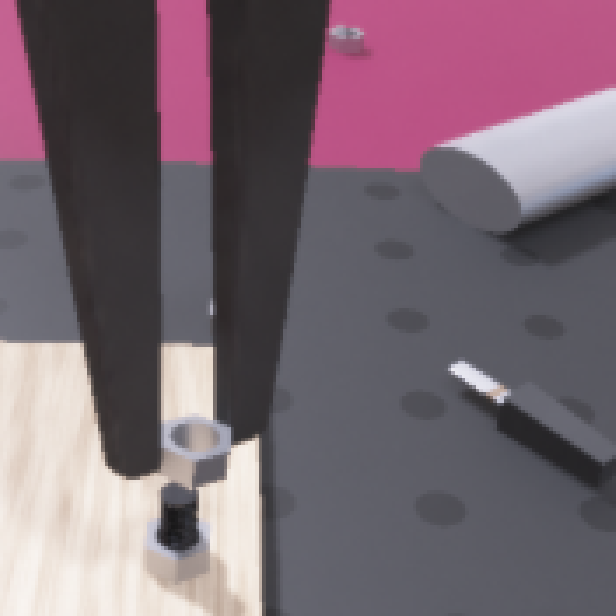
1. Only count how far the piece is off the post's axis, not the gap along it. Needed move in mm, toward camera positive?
-2.5 mm
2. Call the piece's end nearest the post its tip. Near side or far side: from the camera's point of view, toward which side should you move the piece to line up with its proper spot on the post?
Far side
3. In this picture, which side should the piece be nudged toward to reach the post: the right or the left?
It should be nudged toward the left.
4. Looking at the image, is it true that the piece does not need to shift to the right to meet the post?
Yes
